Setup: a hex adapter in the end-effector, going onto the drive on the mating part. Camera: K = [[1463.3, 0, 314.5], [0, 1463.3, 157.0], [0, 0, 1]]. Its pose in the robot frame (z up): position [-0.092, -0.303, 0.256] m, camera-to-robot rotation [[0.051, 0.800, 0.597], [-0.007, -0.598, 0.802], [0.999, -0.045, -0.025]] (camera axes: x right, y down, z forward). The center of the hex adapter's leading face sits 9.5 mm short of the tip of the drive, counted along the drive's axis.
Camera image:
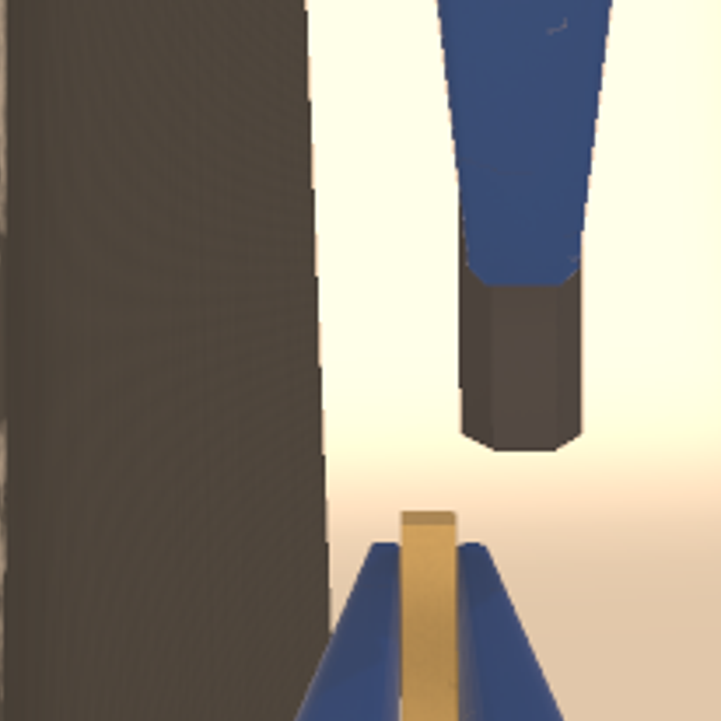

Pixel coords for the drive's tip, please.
(428, 518)
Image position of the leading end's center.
(521, 435)
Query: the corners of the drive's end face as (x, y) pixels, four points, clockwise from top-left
(401, 511), (455, 511), (456, 525), (400, 525)
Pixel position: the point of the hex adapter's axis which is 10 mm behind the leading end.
(520, 350)
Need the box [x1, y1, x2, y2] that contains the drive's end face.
[400, 511, 456, 525]
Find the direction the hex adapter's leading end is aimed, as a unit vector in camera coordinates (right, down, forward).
[0.02, 0.99, 0.11]
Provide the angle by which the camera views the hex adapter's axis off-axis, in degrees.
73.0
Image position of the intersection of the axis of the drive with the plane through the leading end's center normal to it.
(428, 435)
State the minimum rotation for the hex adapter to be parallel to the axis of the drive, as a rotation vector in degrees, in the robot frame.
[0, 1, -6]
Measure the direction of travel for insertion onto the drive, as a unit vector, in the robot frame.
[0.81, -0.59, -0.04]
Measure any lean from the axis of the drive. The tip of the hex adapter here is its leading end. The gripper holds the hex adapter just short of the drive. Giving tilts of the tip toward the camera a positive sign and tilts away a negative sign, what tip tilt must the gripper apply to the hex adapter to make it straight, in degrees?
+5.8°
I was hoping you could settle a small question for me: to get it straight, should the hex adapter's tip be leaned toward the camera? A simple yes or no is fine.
Yes
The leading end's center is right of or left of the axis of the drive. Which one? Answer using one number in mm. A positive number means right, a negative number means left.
+10.6
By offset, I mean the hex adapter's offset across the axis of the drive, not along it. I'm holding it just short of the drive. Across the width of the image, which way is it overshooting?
To the right.
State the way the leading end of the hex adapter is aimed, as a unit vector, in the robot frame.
[0.86, -0.51, -0.03]
